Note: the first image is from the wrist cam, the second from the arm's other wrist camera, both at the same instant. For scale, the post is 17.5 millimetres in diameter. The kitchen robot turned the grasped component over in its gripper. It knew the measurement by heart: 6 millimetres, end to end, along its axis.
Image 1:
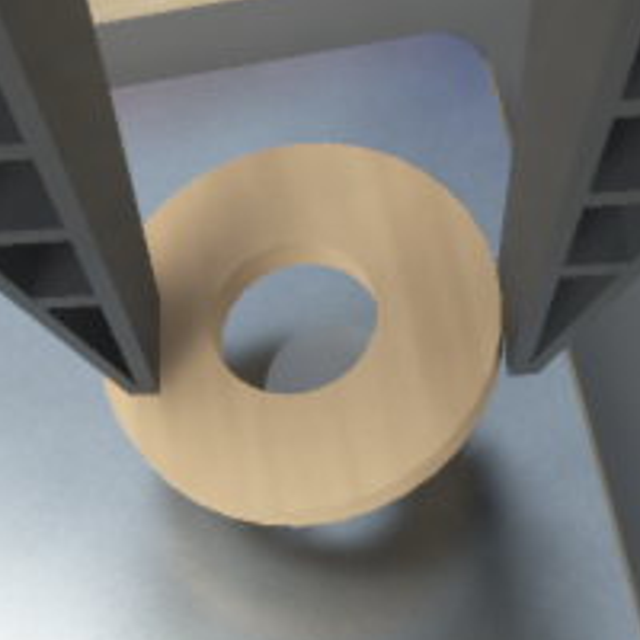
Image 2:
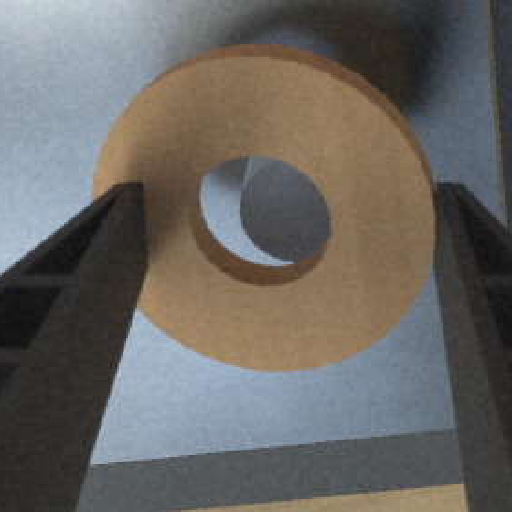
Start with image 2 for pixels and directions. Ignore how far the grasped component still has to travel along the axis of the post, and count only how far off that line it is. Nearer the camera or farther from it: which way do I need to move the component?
Farther from it.

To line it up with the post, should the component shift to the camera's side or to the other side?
the other side

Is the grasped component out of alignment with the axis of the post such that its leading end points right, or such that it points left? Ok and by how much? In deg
Right, 8 degrees

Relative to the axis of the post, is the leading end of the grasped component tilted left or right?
Right

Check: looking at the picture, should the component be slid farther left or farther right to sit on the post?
Farther right

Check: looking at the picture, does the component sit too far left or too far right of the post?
Too far left

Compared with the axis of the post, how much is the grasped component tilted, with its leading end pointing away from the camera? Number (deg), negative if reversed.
-1
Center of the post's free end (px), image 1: (336, 388)
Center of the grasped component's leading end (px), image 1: (301, 336)
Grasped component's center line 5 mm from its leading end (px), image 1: (294, 318)
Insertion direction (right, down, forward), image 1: [0.11, 0.43, 0.90]
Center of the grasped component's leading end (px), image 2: (268, 203)
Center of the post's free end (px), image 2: (297, 210)
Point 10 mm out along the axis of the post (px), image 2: (294, 244)
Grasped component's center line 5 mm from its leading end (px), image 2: (260, 220)
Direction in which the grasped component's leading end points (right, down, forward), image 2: [0.13, -0.31, 0.94]
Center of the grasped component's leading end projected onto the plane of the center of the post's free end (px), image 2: (271, 184)
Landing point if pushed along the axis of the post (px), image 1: (303, 358)
